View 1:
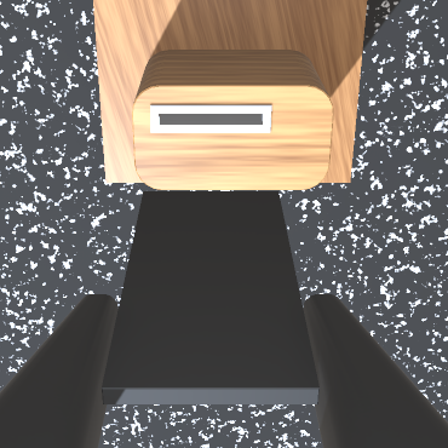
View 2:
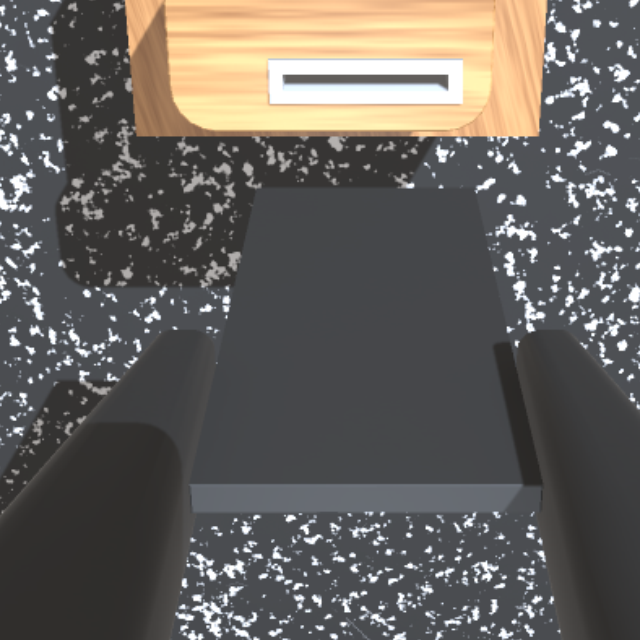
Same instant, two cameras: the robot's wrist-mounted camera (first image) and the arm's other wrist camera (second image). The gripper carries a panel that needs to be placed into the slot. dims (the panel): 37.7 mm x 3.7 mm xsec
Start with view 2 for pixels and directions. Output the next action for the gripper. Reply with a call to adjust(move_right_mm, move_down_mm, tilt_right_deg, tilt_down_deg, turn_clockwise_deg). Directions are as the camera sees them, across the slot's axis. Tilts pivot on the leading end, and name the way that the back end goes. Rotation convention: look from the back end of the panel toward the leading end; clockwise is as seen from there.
adjust(0.0, 0.0, 0, 0, 0)
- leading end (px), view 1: (210, 196)
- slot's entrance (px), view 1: (210, 119)
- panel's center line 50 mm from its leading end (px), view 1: (210, 280)
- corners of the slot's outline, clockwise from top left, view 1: (158, 114), (262, 114), (262, 124), (159, 124)
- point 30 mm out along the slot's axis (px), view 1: (210, 145)
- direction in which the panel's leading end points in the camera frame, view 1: [0.00, -0.48, 0.88]
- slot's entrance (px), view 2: (365, 82)
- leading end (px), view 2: (365, 197)
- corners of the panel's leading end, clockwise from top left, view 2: (256, 187), (474, 187), (473, 206), (257, 206)
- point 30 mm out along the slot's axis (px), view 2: (365, 120)
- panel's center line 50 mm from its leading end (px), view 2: (365, 322)
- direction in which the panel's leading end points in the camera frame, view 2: [0.00, -0.44, 0.90]
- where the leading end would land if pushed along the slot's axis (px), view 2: (365, 82)
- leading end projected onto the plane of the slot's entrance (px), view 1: (210, 119)
